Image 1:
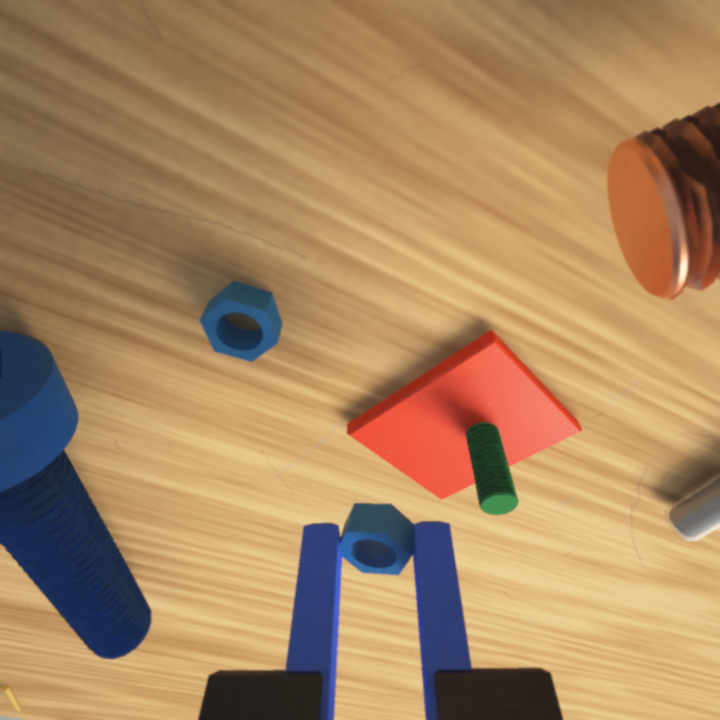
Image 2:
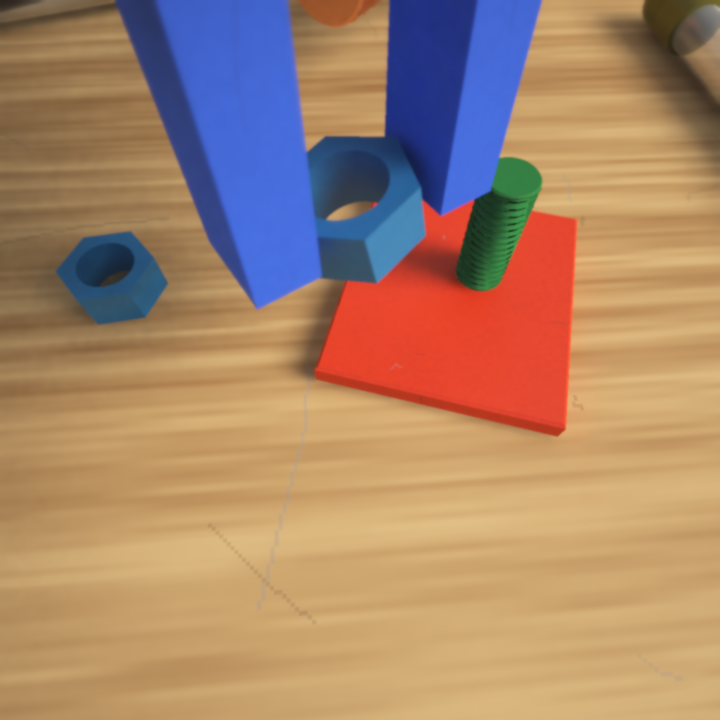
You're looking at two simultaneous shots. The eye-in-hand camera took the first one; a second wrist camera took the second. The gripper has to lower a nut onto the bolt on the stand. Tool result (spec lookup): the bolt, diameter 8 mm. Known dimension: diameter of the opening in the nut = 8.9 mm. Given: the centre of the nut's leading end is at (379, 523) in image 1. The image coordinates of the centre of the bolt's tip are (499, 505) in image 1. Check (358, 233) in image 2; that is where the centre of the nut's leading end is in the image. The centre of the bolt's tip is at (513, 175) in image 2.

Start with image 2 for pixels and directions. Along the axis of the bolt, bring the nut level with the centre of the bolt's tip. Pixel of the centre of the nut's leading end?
(357, 256)

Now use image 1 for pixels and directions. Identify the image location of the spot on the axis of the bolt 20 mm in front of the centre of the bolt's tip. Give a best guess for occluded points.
(523, 607)

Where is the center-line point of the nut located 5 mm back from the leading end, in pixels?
(375, 545)

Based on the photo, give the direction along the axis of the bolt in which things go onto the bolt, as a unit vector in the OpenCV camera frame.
[0.01, -0.65, 0.76]

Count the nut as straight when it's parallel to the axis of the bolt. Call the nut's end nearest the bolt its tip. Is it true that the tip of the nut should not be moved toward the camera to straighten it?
No

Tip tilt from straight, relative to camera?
6° away from the camera.

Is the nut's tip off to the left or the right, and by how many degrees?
The right, 10°

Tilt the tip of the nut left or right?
Left

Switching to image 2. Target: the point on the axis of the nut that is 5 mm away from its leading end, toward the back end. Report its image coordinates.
(347, 198)

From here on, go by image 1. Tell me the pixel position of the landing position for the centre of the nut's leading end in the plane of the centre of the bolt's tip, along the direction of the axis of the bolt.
(379, 507)

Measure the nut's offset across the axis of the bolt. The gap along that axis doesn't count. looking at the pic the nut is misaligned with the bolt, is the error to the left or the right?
to the left

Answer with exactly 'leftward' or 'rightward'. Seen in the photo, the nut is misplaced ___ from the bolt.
leftward

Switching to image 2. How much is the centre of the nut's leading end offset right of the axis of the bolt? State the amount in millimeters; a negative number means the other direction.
-16.3

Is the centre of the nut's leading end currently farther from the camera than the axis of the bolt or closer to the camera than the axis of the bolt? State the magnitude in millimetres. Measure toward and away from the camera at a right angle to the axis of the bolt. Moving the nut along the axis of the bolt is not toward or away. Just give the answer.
closer, 17.8 mm

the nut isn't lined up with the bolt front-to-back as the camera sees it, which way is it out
forward, toward the camera
